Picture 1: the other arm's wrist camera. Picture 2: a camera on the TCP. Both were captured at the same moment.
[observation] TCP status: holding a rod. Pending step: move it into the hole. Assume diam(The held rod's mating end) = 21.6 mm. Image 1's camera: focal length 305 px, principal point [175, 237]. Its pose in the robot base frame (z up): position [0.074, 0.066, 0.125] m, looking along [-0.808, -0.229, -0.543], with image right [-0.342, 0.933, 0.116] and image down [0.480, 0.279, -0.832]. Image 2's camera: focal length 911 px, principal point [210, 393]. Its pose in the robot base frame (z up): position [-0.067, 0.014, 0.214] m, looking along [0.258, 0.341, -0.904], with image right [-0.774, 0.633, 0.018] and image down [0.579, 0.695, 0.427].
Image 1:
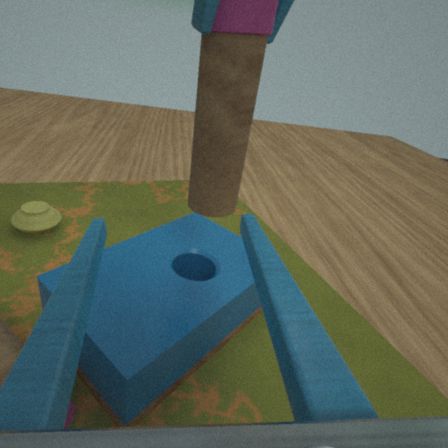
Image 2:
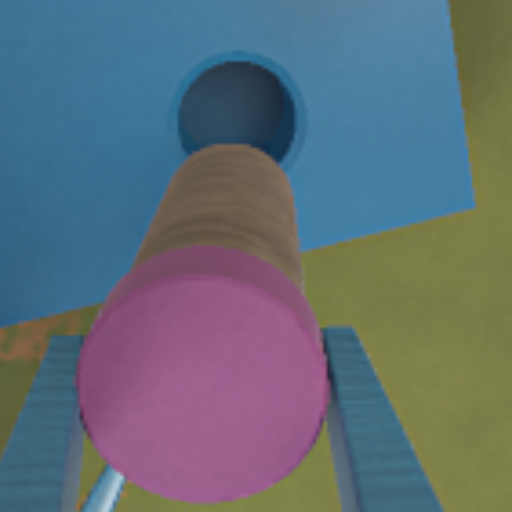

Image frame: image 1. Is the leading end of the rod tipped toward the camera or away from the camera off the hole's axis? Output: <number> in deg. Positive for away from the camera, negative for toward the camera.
3
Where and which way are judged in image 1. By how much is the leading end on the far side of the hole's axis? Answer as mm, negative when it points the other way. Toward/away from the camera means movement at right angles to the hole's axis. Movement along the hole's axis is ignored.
-8
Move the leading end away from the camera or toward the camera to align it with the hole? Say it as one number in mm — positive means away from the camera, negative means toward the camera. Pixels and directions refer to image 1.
8
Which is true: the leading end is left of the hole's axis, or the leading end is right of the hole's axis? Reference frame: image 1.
Right
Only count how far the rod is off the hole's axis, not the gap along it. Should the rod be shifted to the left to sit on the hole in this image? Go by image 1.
Yes
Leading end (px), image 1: [211, 204]
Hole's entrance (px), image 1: [194, 263]
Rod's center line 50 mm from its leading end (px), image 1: [228, 80]
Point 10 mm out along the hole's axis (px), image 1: [197, 248]
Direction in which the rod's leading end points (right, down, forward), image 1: [-0.05, 0.82, 0.57]
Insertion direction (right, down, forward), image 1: [-0.12, 0.83, 0.54]
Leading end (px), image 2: [229, 209]
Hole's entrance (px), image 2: [237, 124]
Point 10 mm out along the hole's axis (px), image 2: [239, 133]
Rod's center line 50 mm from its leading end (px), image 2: [213, 310]
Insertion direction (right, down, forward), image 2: [-0.02, -0.43, 0.90]
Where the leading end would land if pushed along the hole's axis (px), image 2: [222, 162]
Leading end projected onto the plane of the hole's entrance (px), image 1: [197, 273]
